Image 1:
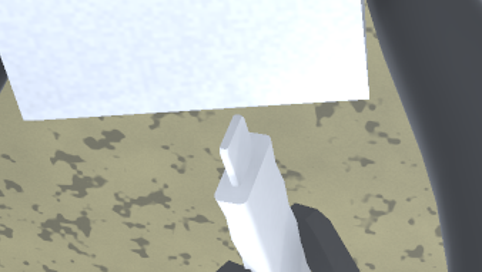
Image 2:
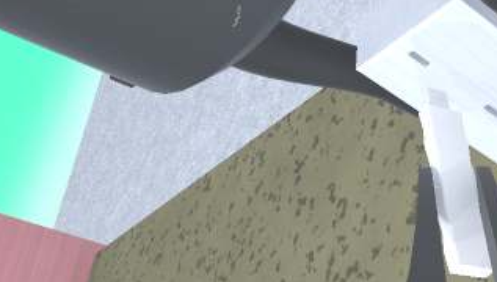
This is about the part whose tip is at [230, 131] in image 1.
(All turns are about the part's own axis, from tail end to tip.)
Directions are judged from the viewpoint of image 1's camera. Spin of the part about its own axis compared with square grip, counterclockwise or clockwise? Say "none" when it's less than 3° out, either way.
Counterclockwise
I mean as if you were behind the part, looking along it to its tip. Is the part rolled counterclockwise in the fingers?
No
